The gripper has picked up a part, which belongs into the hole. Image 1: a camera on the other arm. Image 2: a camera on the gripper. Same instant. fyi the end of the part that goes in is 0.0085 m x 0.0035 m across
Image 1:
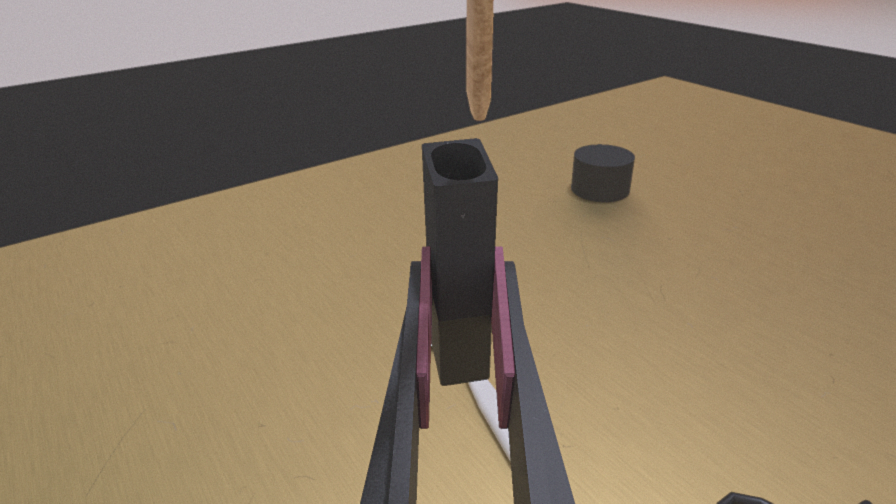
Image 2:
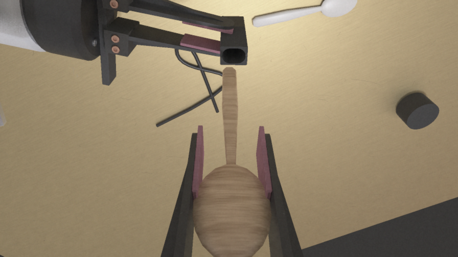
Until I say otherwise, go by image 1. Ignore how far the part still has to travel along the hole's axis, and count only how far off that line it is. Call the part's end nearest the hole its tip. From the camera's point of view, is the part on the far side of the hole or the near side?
The near side
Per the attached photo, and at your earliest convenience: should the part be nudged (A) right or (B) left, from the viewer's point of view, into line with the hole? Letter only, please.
B
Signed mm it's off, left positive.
-4 mm
